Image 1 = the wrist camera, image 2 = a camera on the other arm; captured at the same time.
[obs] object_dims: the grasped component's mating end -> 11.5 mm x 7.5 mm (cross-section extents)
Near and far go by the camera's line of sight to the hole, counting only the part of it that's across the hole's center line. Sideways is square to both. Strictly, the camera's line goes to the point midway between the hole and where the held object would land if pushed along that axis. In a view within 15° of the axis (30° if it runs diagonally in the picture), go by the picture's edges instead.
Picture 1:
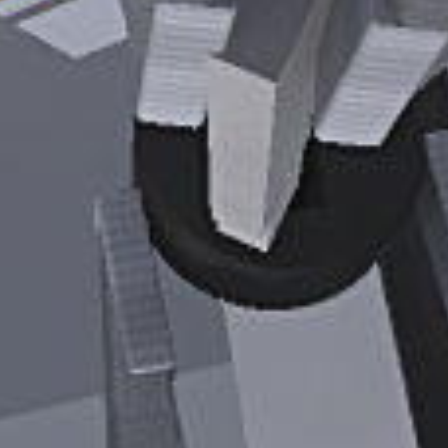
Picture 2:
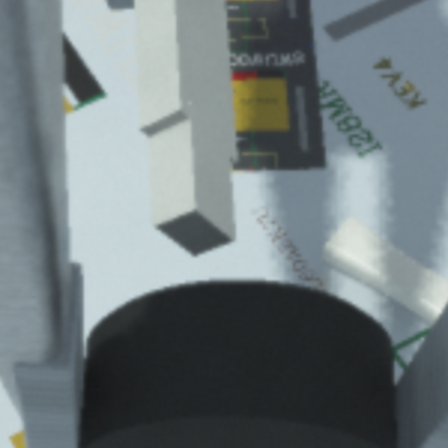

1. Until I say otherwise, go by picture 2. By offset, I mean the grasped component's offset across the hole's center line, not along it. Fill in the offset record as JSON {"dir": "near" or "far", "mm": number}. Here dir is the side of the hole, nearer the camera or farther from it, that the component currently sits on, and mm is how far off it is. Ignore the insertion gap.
{"dir": "near", "mm": 8.5}
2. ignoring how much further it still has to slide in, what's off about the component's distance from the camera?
it's too close
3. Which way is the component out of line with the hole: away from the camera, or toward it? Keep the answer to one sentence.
It is out of line toward the camera.
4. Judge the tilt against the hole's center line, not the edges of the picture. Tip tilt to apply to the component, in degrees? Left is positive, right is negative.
+5°
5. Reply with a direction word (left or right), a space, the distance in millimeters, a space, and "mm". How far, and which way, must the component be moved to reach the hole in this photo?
right 8.0 mm
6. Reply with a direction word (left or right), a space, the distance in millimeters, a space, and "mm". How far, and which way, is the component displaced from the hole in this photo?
left 8.0 mm
